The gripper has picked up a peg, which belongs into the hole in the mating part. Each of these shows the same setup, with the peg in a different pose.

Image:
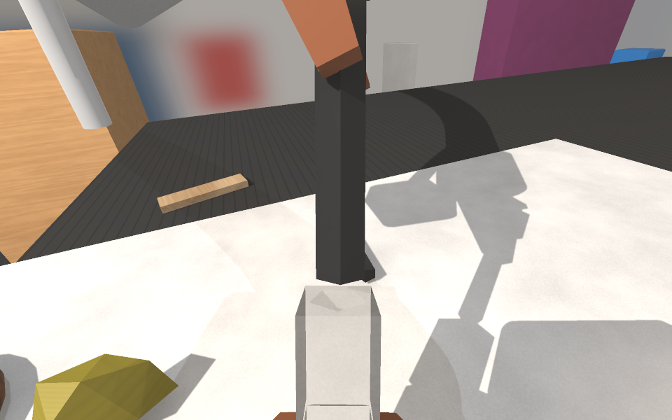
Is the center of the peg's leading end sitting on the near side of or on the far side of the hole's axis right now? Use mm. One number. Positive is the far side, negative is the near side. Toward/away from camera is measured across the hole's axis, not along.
0

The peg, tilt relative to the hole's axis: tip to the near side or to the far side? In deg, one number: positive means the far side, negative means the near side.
0

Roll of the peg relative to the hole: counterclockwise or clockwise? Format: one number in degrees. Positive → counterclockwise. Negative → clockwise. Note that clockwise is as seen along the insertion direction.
0

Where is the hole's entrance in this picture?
(338, 298)

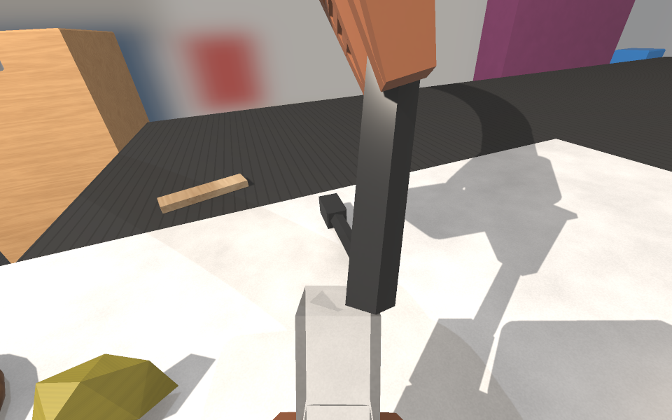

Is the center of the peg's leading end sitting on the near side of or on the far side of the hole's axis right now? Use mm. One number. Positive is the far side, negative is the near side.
-3

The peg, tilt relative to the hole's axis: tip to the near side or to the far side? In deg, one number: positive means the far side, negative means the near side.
2

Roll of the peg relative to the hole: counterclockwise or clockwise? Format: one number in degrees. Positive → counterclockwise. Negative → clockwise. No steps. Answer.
8

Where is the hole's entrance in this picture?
(338, 298)

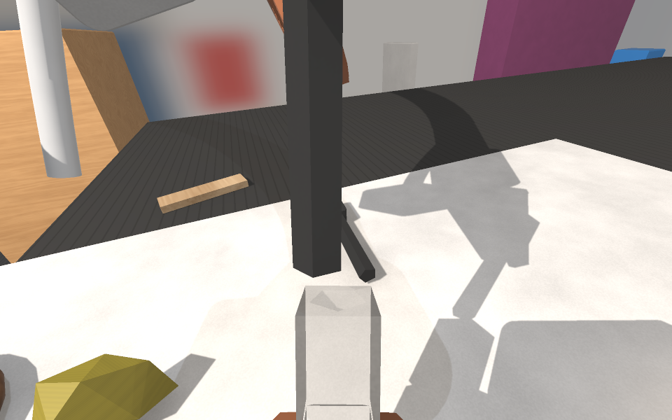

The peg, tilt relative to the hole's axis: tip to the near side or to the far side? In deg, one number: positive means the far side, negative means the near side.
10

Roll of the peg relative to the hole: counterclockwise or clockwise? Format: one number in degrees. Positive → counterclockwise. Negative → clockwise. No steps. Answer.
-8

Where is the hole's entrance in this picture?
(338, 298)

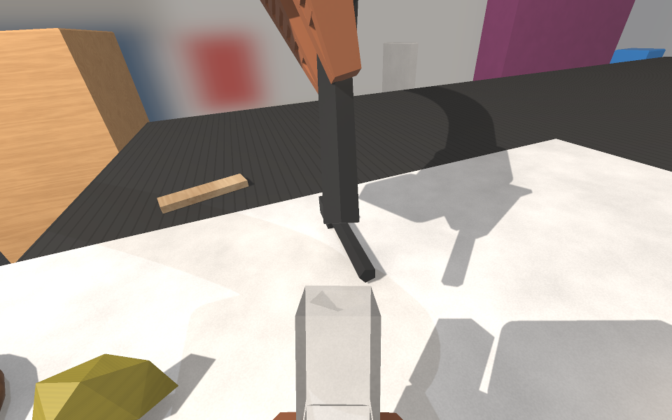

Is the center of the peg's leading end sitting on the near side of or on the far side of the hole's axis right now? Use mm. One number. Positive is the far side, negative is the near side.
21

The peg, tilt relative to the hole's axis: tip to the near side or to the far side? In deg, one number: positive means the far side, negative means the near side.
-8

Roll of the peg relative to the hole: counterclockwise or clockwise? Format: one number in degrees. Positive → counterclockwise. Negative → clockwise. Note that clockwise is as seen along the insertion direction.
-2

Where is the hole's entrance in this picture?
(338, 298)

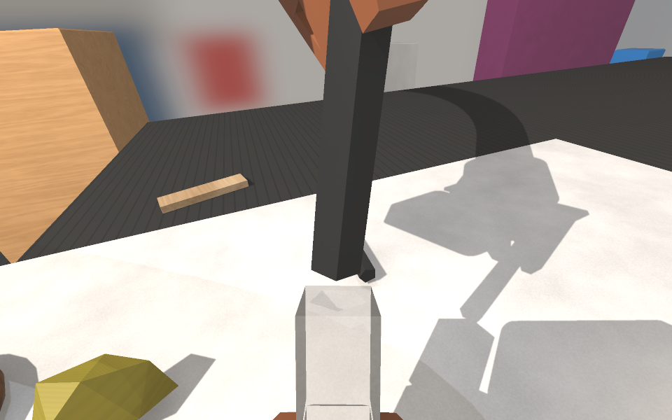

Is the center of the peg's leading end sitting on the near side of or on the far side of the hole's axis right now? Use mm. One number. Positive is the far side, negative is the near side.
0

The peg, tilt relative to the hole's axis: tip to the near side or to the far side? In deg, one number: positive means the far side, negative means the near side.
13

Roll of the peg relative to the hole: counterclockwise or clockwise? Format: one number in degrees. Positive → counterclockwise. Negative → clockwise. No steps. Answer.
2

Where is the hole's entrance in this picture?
(338, 298)

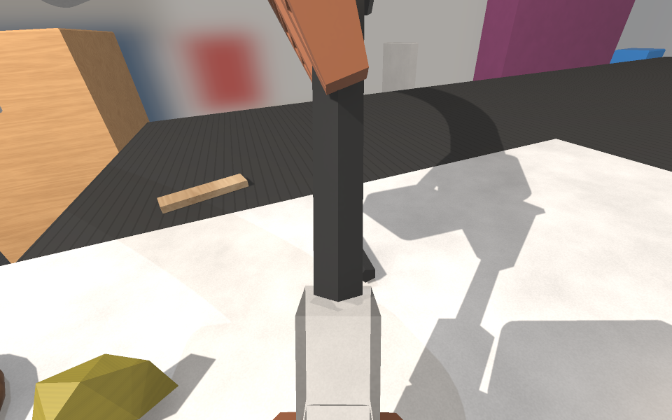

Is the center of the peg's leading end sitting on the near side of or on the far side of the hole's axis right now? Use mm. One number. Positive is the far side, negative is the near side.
0

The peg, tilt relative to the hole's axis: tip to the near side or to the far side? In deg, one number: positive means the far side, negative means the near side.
0

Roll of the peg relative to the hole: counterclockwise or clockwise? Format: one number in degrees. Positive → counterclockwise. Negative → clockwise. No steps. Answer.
0

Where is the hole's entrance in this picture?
(338, 298)

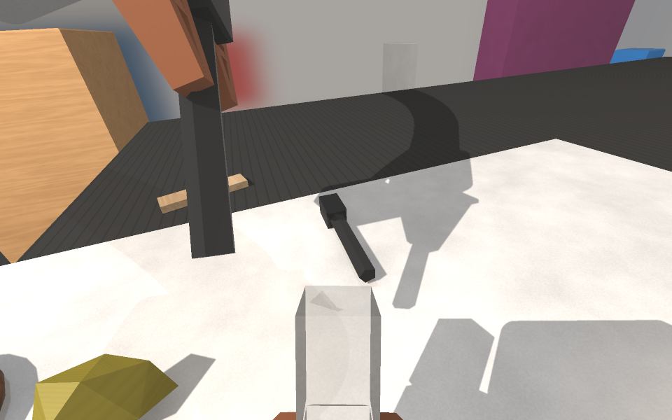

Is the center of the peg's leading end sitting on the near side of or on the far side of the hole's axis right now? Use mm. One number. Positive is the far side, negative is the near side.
14

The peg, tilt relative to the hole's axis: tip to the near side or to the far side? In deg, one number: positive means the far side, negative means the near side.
-13

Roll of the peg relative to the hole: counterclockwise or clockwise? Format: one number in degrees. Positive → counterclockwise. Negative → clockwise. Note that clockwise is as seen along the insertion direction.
0

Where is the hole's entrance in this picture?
(338, 298)

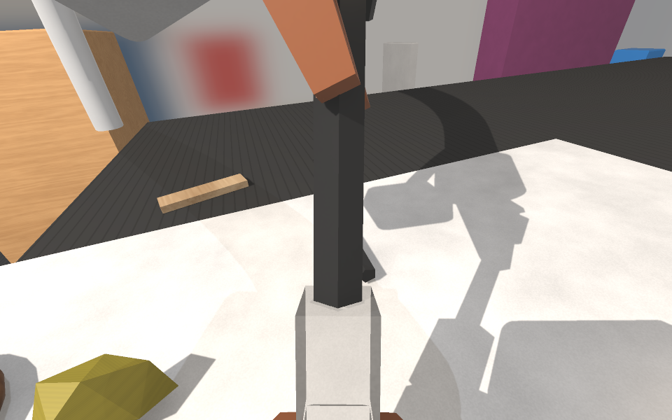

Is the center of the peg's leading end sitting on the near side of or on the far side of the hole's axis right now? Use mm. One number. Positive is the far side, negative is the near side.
0

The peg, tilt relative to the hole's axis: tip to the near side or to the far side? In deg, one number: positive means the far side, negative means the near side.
0

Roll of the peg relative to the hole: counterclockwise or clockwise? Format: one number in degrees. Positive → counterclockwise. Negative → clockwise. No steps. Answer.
0

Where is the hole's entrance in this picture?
(338, 298)
